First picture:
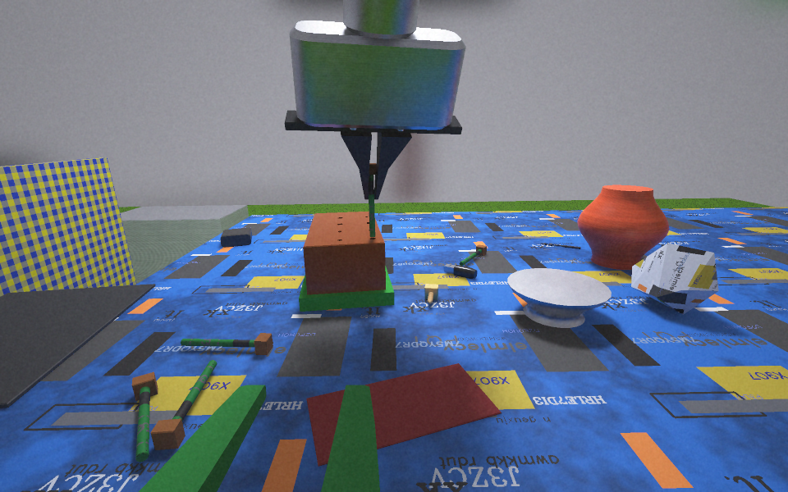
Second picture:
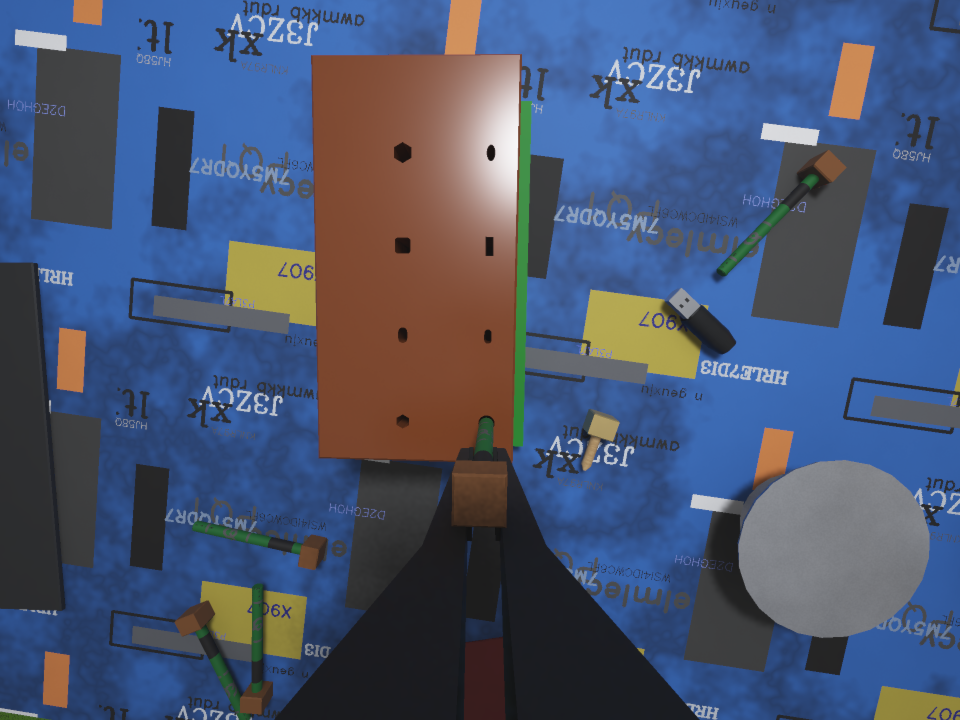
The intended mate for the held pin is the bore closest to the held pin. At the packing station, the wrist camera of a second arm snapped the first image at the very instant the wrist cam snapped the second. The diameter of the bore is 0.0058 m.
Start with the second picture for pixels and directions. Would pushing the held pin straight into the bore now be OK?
Yes. It's lined up and straight, so guide it straight in.
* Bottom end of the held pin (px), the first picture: (372, 236)
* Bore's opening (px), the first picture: (372, 238)
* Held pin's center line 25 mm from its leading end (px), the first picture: (371, 209)
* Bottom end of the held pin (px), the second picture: (486, 424)
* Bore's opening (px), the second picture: (486, 423)
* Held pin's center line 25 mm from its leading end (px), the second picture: (484, 445)
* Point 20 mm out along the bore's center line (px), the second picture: (485, 439)
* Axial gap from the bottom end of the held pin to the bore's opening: 1.7 mm
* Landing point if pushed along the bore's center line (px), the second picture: (486, 423)
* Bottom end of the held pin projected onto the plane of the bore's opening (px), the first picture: (372, 238)
